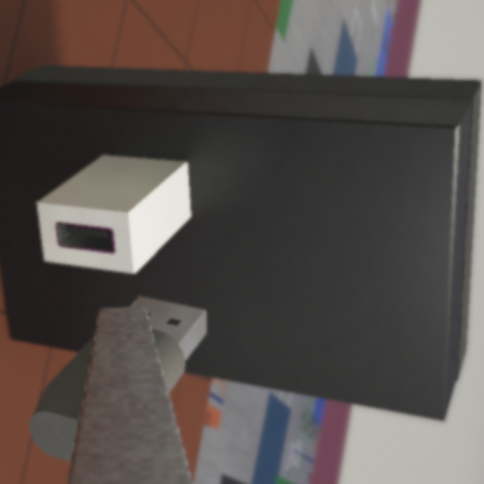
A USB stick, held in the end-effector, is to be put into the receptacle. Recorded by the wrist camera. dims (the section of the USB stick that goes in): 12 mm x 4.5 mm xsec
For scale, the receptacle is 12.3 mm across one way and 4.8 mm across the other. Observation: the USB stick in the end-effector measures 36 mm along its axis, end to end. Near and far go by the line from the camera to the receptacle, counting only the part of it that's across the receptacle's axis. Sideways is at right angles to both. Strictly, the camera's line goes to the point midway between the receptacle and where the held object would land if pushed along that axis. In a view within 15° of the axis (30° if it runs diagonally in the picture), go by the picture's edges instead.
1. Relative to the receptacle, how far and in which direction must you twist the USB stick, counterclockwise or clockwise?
Twist it 3° counterclockwise.

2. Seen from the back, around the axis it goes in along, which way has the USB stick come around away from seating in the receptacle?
Clockwise

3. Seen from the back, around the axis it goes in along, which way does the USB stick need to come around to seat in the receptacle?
Counterclockwise

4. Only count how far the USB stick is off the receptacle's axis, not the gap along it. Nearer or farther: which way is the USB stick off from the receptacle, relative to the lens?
Nearer

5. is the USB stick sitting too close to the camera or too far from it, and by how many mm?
too close to the camera, 19 mm

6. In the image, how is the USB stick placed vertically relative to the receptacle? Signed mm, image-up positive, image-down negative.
-21 mm
